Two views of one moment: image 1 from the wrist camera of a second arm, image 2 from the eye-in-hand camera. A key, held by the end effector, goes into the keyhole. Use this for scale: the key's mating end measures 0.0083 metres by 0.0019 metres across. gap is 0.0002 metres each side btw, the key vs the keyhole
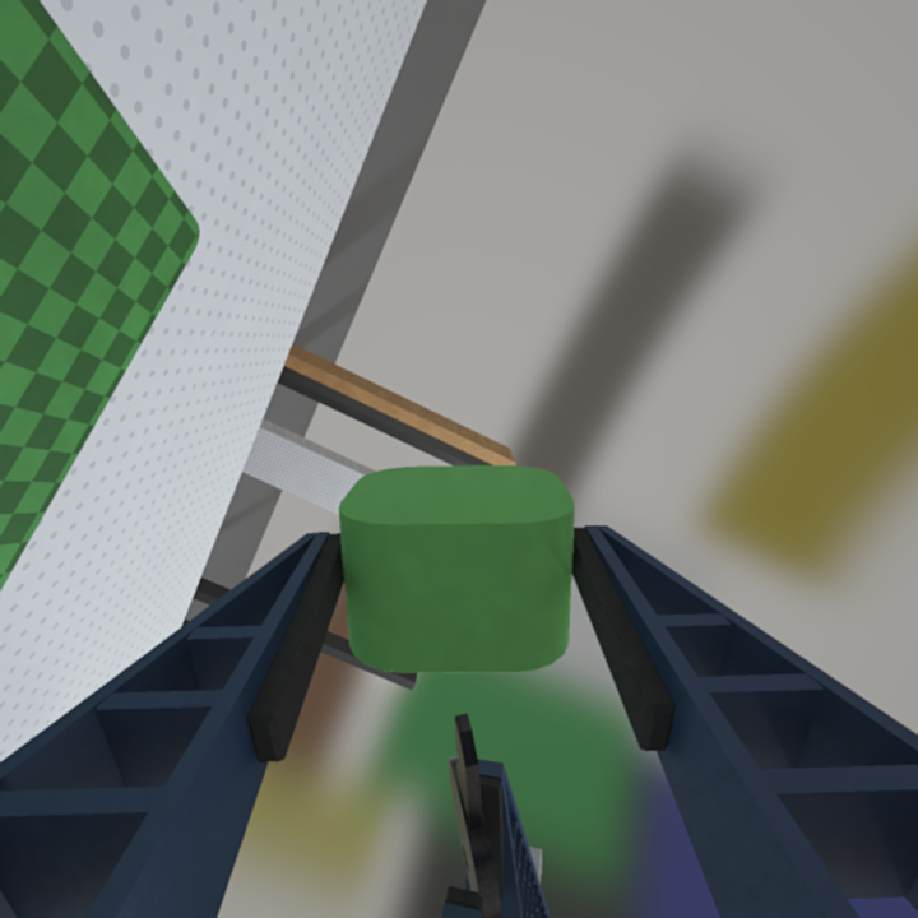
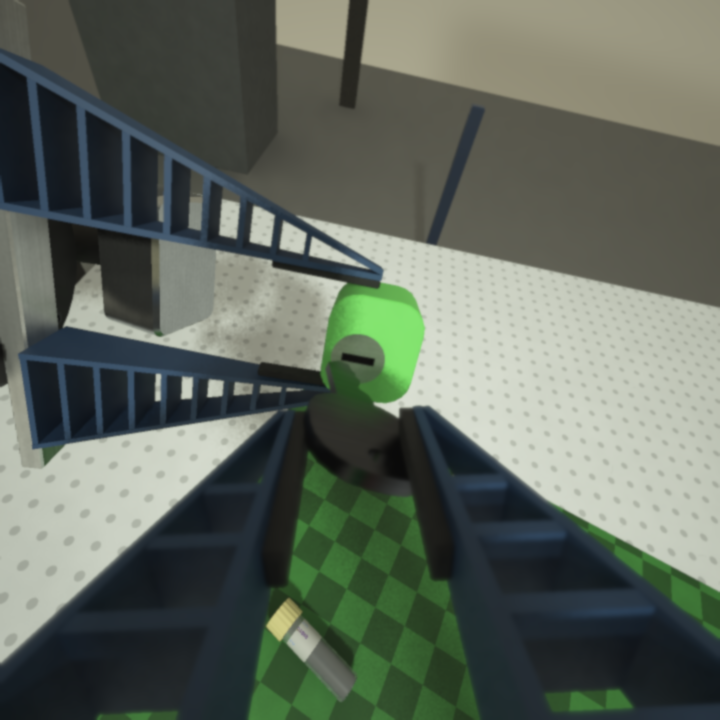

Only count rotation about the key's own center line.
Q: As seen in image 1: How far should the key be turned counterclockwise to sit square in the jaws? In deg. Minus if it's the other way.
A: -26

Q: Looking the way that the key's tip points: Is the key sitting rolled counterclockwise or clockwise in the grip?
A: Clockwise

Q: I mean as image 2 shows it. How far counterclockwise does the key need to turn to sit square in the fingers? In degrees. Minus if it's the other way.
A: 26
